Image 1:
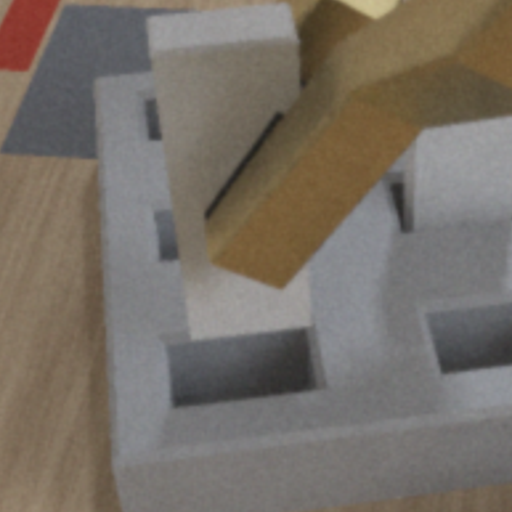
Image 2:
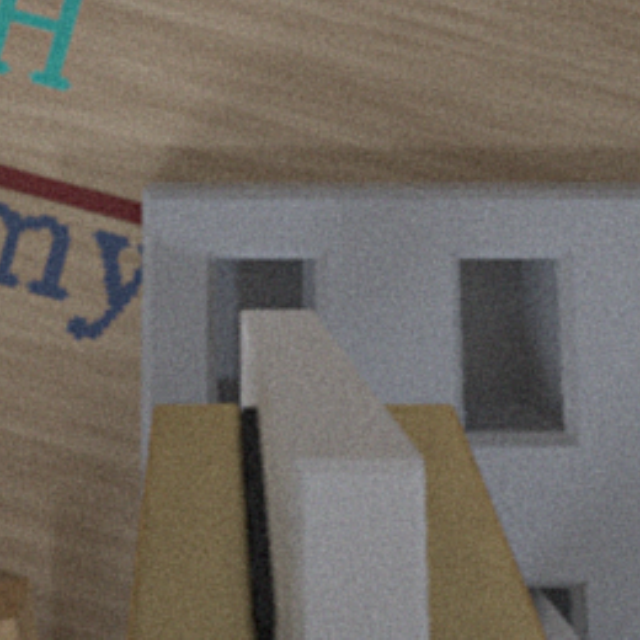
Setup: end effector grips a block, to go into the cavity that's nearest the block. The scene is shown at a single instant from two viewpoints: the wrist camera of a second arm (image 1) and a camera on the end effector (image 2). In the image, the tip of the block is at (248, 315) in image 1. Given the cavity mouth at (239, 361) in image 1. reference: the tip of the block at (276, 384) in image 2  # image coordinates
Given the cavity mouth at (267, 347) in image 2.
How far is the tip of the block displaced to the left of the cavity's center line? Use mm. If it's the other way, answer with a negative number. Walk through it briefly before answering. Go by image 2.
Leading end at (276, 384), cavity at (267, 347)
Gap along the axis ≈ 9.1 mm
Pushed straight in, it lands at (268, 363)
Its miss has a component of 0.6 px right
Scale that way ≈ 8.11 px/mm
Offset = 0.6 / 8.11 = 0.1 mm
Answer: -0.1

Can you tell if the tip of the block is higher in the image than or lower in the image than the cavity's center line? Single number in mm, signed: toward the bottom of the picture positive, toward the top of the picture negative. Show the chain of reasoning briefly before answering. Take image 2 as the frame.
Leading end at (276, 384), cavity at (267, 347)
Gap along the axis ≈ 9.1 mm
Pushed straight in, it lands at (268, 363)
Its miss has a component of 16.3 px toward the bottom of the picture
Scale that way ≈ 8.35 px/mm
Offset = 16.3 / 8.35 = 2.0 mm
Answer: +2.0
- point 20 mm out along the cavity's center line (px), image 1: (228, 261)
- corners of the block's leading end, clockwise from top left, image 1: (192, 305), (300, 292), (306, 326), (195, 339)
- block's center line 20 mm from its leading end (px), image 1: (238, 207)
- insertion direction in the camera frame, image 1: [0.02, 0.67, 0.74]
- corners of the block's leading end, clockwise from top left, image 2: (246, 314), (305, 314), (307, 455), (247, 455)
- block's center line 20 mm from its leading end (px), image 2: (300, 446)
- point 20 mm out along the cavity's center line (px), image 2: (287, 394)
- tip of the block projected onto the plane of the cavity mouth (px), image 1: (253, 359)
